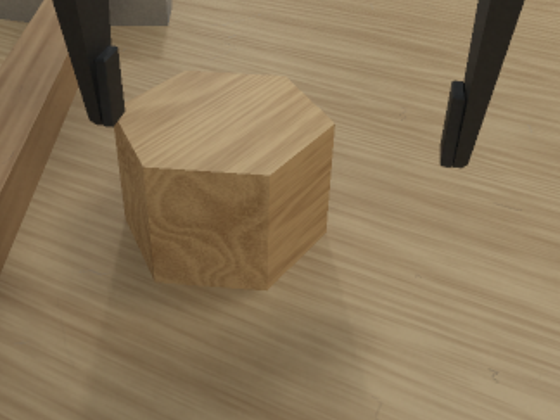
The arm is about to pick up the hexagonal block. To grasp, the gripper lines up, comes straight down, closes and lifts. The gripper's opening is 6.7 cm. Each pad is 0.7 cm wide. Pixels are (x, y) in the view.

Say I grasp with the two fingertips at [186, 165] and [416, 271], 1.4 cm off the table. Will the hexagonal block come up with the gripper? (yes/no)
no
